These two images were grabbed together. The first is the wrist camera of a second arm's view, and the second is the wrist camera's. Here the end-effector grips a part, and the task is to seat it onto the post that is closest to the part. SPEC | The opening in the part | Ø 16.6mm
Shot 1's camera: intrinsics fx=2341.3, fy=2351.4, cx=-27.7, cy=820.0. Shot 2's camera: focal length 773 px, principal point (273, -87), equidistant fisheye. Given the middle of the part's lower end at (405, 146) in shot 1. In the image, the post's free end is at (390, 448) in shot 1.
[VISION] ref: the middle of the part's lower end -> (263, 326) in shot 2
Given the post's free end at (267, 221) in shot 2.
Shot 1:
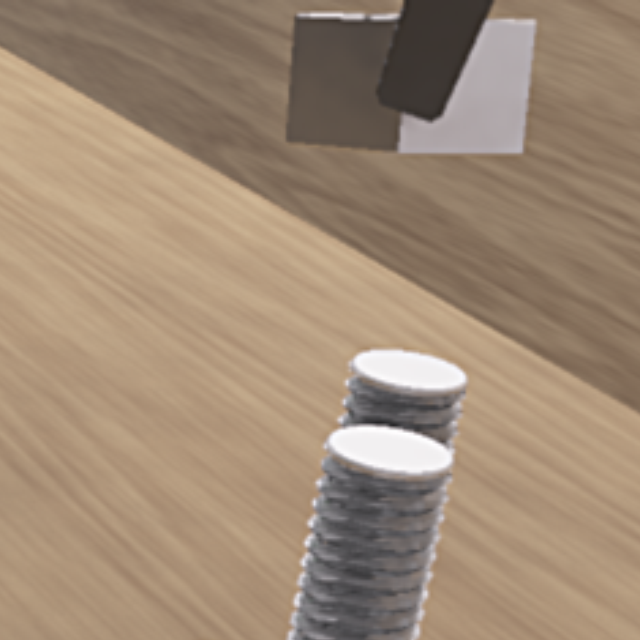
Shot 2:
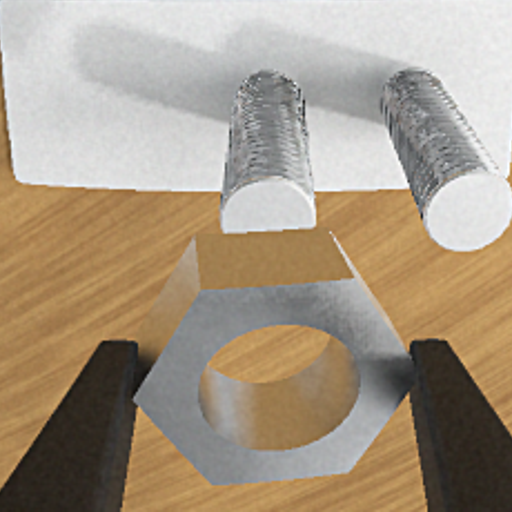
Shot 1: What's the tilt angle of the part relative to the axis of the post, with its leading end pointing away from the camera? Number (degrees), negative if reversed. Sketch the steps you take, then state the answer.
Leading end at (405, 146)
10 mm back along its center line: (413, 52)
If it were straight, that would be at (423, 54)
The difference has a component of 2.3 px farther from the camera
At about 1.65 px/mm, that's 2.3 / 1.65 = 1.4 mm
Its tail end leans asin(1.4 / 10) = 8° that way, so its leading end points closer to the camera
Answer: -8
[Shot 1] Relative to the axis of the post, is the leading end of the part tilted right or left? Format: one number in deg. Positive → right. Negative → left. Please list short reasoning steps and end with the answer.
Leading end at (405, 146)
10 mm back along its center line: (413, 52)
If it were straight, that would be at (423, 54)
The difference has a component of 9.7 px left
At about 9.12 px/mm, that's 9.7 / 9.12 = 1.1 mm
Its tail end leans asin(1.1 / 10) = 6° that way, so its leading end points right
Answer: 6
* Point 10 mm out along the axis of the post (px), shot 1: (406, 367)
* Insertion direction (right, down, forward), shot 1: [-0.10, 0.87, 0.48]
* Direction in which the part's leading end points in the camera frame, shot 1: [-0.03, 0.94, 0.34]
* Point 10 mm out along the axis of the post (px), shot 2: (267, 253)
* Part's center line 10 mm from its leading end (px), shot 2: (275, 372)
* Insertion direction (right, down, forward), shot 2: [0.00, -0.11, 0.99]
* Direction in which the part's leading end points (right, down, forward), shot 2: [-0.14, 0.00, 0.99]
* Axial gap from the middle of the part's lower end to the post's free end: 35.0 mm
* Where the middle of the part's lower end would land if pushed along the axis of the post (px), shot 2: (265, 194)
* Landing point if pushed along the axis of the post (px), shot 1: (349, 442)
